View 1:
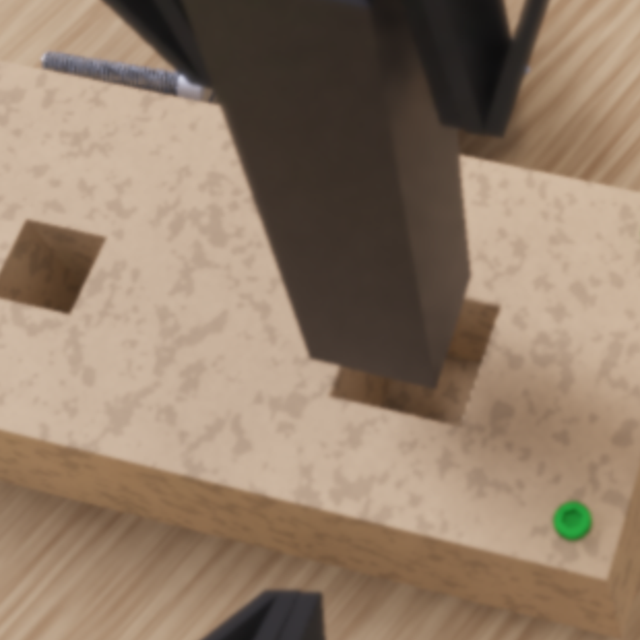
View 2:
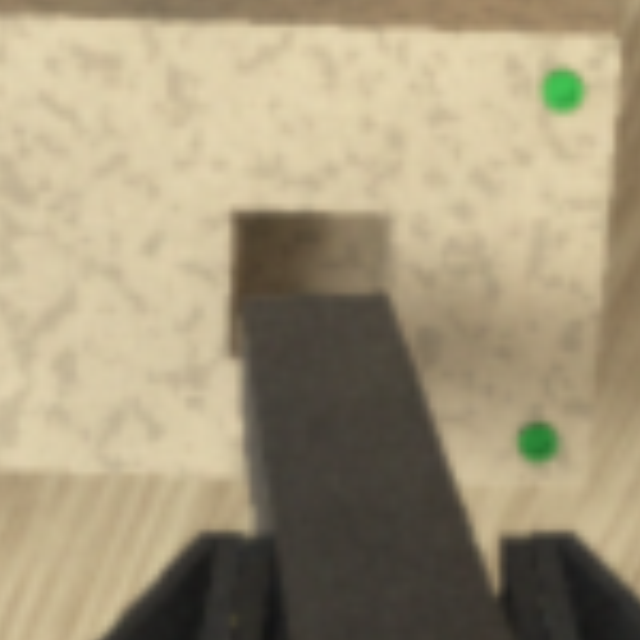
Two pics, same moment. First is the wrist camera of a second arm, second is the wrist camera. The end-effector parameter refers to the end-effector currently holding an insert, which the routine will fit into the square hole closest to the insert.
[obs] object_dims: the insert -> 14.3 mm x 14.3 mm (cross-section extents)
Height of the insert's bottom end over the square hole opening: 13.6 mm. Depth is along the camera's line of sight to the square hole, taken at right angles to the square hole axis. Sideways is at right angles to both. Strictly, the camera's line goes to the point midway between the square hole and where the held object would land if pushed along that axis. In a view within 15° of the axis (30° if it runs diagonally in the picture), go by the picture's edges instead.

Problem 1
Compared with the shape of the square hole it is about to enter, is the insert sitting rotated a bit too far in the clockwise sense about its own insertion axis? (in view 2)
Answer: No

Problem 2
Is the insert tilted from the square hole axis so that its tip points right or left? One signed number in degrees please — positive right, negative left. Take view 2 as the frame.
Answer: -7

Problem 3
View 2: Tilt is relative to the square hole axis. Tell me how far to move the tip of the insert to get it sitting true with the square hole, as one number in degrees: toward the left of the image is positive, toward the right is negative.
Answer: -7°

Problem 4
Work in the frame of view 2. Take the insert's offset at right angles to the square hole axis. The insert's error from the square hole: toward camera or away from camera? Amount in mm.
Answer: Away from camera, 2.5 mm.

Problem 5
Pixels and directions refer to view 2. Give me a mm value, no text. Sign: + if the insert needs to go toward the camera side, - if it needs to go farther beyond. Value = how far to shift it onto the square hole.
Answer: 2.5
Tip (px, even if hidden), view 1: (392, 319)
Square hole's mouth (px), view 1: (416, 350)
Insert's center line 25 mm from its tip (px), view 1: (368, 209)
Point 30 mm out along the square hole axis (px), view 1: (361, 224)
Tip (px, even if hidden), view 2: (313, 362)
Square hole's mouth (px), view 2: (310, 288)
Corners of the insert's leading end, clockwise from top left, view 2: (245, 301), (381, 296), (380, 420), (247, 426)
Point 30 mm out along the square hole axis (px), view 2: (301, 407)
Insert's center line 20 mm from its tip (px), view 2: (334, 450)
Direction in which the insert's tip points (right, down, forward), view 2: [-0.11, -0.32, 0.94]
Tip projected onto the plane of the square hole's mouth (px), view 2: (317, 311)
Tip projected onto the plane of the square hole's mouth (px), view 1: (415, 370)

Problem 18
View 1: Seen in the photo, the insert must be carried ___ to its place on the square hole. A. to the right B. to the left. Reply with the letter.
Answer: A

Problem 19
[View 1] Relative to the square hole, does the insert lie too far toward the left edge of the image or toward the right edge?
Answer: It lies too far toward the left edge.
